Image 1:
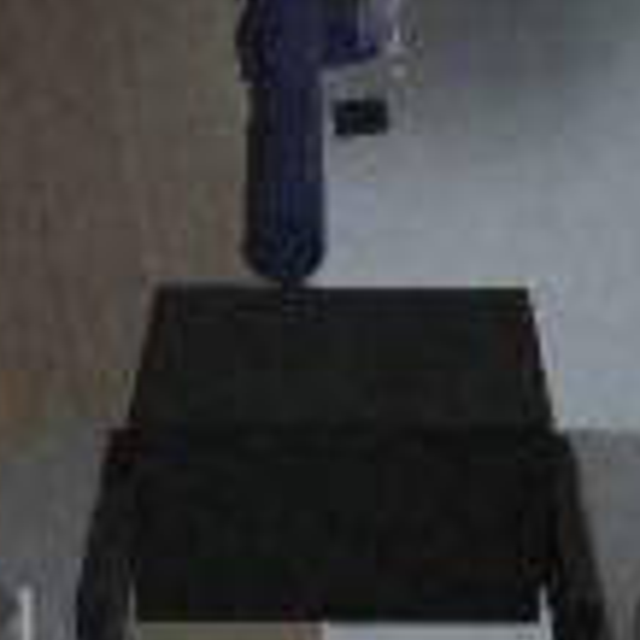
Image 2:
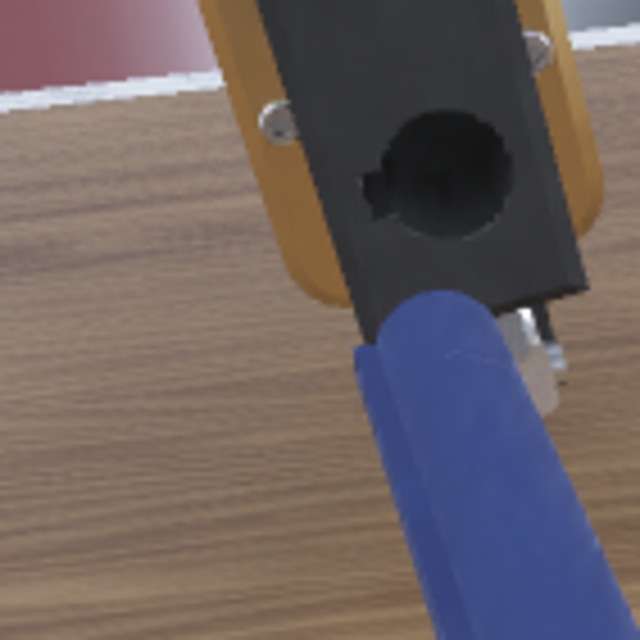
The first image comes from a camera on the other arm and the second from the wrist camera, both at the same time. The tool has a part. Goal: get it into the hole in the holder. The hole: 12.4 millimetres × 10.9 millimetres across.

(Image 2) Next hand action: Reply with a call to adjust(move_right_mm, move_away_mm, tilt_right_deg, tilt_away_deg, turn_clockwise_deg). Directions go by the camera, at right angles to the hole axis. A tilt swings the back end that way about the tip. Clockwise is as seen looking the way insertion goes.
adjust(4.0, -3.3, -4, -2, -11)
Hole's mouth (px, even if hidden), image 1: [305, 362]
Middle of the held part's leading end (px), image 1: [284, 251]
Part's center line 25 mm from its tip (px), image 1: [285, 143]
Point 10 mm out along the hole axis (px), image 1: [308, 307]
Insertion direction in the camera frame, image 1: [0.01, 0.40, -0.92]
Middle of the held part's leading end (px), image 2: [438, 350]
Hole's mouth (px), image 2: [447, 176]
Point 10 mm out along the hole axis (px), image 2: [457, 214]
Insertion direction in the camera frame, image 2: [-0.15, -0.52, 0.84]
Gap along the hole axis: 29.1 mm
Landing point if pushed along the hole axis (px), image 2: [410, 225]
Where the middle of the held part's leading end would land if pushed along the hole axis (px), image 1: [272, 398]

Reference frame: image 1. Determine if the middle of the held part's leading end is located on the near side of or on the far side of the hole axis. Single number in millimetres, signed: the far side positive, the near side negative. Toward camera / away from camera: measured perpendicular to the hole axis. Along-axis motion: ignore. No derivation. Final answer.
4.3
